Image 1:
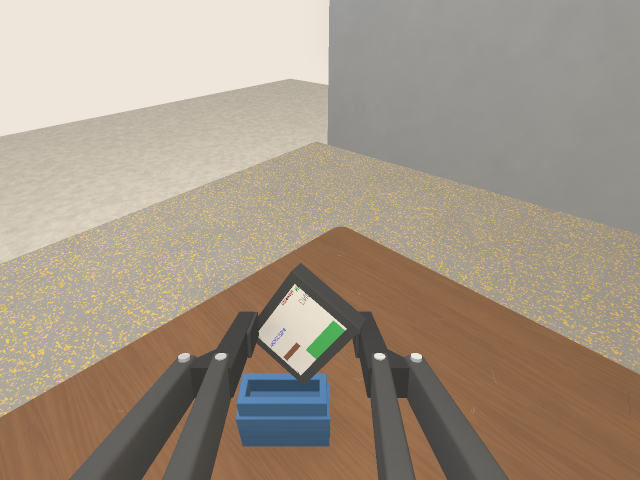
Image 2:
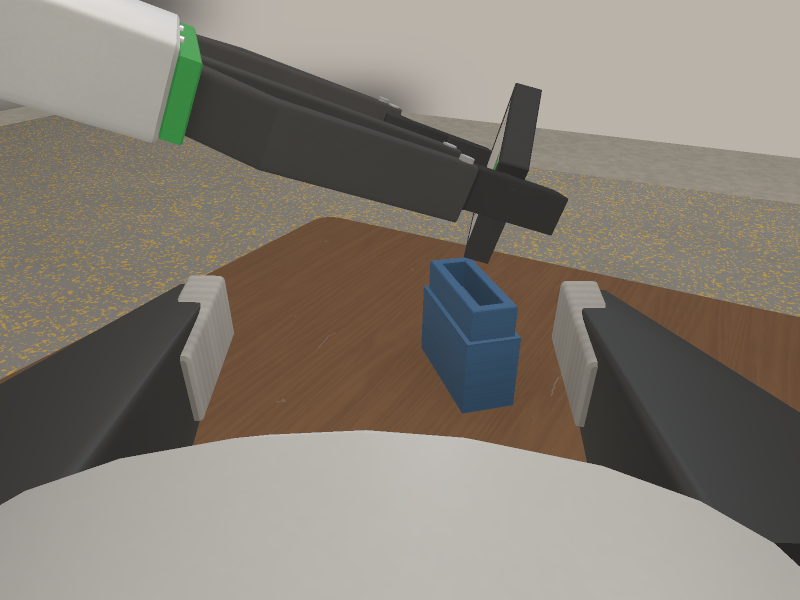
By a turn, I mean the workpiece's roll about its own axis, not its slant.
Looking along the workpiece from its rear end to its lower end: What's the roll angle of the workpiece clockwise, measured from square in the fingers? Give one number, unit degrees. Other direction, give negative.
+27
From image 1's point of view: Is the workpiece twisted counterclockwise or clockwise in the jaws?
clockwise
